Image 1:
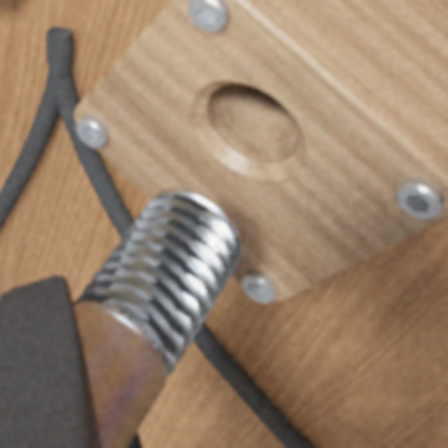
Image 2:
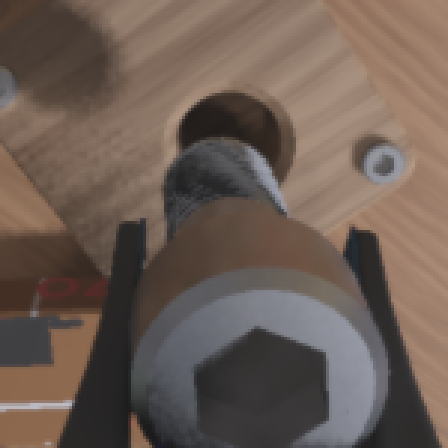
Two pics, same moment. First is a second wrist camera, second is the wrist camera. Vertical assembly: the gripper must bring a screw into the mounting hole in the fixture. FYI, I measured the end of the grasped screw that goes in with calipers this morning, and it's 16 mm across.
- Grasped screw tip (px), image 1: (196, 227)
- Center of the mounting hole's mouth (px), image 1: (246, 131)
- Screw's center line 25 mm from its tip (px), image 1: (111, 353)
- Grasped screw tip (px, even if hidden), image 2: (219, 190)
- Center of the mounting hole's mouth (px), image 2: (229, 146)
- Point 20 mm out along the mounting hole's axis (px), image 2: (234, 186)
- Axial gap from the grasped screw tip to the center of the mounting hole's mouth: 21 mm
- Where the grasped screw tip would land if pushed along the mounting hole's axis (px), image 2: (215, 149)
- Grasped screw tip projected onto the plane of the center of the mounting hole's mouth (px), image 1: (252, 142)

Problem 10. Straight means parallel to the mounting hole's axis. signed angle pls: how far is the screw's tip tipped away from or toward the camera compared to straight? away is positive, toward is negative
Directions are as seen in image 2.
-2°

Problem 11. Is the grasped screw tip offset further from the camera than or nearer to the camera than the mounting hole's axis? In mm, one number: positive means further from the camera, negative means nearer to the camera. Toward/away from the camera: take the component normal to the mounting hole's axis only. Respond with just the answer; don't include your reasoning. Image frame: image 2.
0
